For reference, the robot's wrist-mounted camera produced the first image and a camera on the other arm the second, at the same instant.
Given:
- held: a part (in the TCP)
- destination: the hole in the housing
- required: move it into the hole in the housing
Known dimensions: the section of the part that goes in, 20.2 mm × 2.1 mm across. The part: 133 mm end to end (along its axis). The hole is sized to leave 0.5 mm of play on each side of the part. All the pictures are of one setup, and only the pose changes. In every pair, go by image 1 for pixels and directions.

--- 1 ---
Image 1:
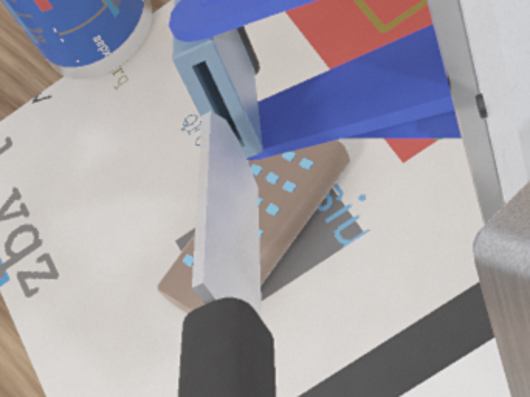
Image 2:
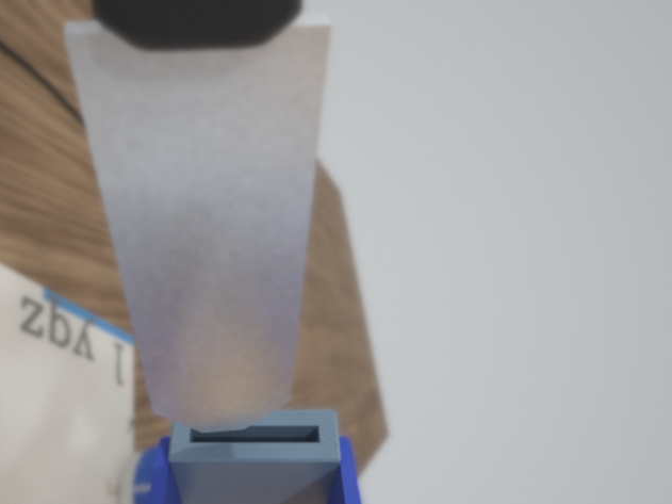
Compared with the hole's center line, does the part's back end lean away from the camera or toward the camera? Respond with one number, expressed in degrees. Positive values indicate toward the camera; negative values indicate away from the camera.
0

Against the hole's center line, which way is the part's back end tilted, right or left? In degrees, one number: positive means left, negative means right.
2

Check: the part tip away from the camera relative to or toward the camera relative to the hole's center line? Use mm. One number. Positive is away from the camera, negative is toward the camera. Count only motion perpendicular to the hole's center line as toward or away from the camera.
4.5

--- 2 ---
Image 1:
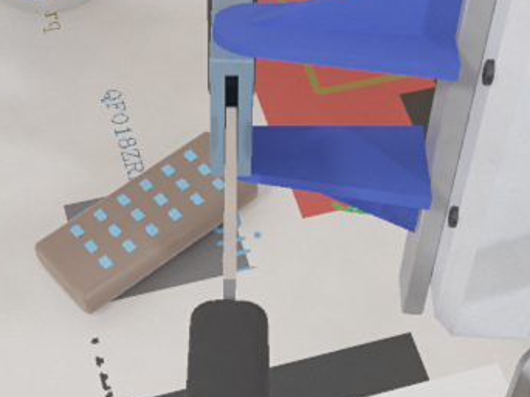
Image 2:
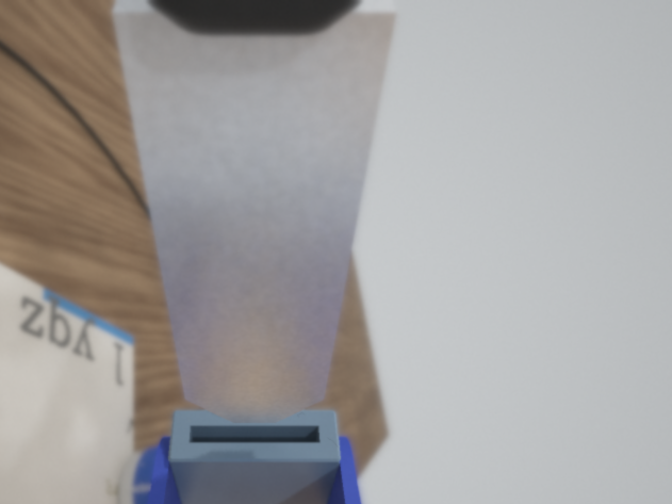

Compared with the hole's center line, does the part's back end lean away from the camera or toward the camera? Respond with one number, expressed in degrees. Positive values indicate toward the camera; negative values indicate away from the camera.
0

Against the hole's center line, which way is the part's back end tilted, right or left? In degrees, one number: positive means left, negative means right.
0

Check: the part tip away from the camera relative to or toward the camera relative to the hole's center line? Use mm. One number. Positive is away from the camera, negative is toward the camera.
0.0

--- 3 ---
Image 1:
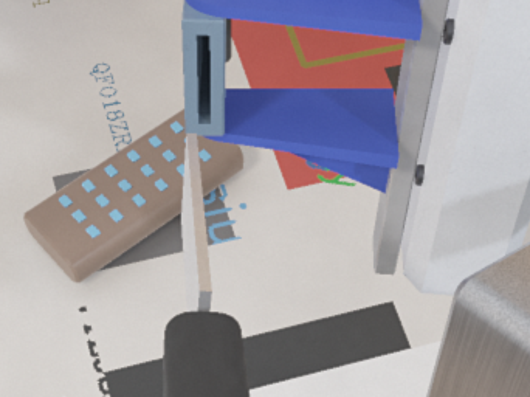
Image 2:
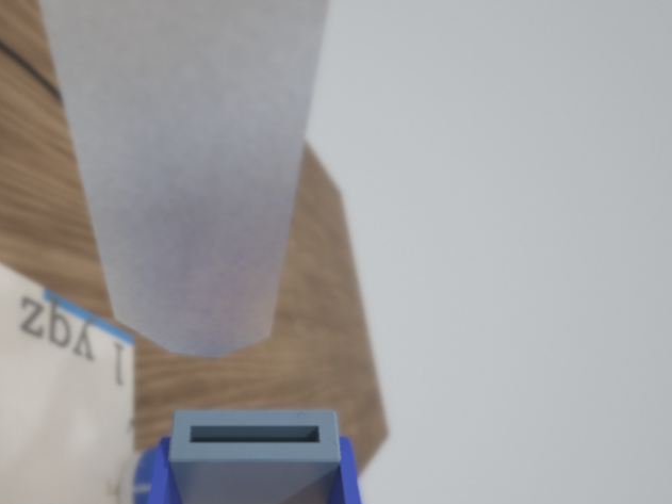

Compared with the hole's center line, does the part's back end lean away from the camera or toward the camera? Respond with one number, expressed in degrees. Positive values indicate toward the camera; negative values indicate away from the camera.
4

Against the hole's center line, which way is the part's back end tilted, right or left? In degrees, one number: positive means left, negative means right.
-4

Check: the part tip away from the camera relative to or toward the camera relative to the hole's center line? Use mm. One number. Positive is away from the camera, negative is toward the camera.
8.7

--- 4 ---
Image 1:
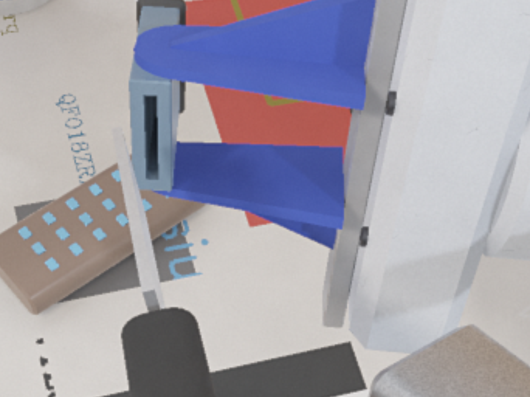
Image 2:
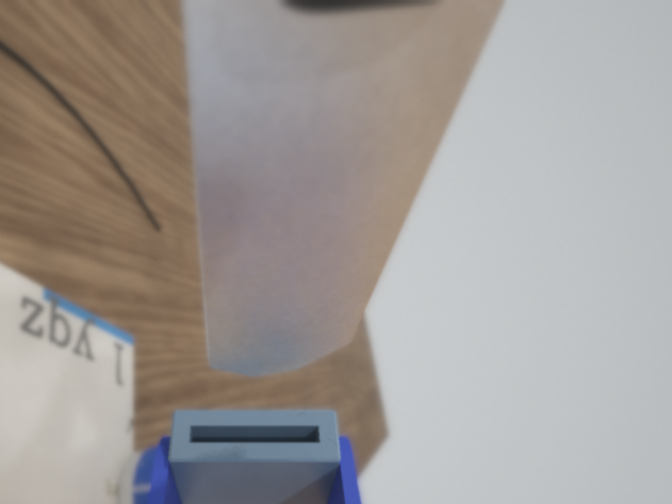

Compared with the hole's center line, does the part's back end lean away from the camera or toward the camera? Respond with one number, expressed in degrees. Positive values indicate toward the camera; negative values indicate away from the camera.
4

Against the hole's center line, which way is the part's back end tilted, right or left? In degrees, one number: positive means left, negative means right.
-10

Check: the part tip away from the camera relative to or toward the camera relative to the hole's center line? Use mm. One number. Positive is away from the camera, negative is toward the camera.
-2.4

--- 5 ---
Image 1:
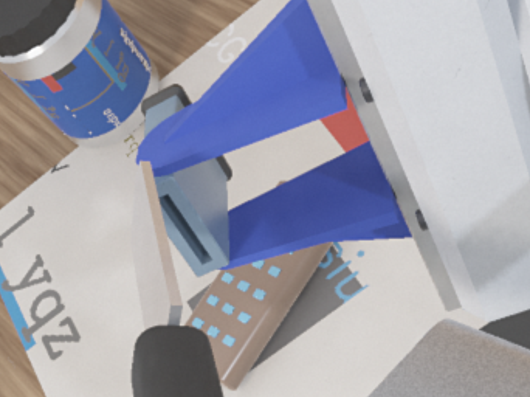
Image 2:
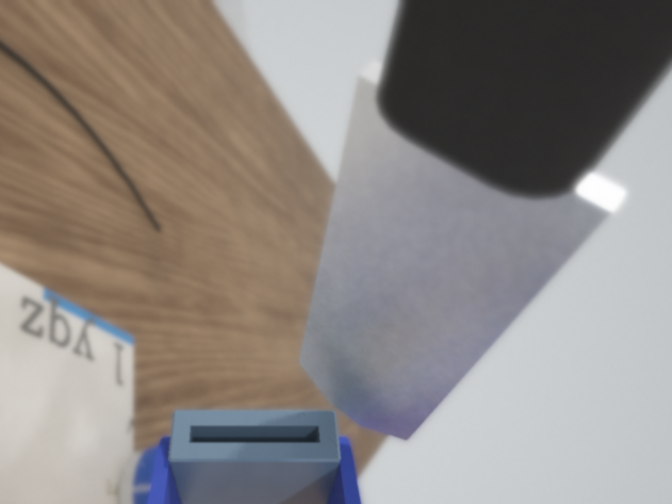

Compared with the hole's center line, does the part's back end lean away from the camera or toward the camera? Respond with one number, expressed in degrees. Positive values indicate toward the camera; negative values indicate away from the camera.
7

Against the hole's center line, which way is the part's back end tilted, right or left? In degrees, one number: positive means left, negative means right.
-8

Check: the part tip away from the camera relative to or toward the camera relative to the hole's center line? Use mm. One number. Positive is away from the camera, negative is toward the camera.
-10.5
